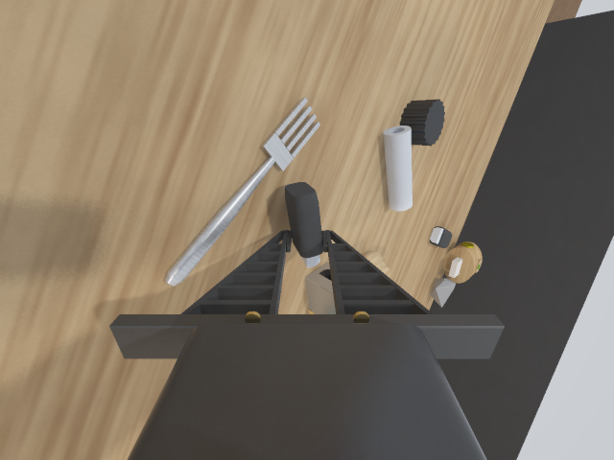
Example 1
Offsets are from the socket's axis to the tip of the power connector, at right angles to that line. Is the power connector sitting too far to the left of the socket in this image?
Yes
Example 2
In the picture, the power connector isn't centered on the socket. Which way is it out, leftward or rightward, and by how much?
Leftward, 14.8 mm
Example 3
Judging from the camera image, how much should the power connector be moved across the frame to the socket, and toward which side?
14.8 mm toward the right
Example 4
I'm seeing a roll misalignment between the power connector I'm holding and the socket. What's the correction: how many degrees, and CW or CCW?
23.0° CCW
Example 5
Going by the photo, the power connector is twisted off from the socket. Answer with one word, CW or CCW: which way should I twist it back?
CCW
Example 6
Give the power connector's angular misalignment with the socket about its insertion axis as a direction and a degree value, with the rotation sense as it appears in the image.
clockwise 23.0 deg
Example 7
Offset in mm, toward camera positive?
15.5 mm
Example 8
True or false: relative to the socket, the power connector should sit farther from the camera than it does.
True
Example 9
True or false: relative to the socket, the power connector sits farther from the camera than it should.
False
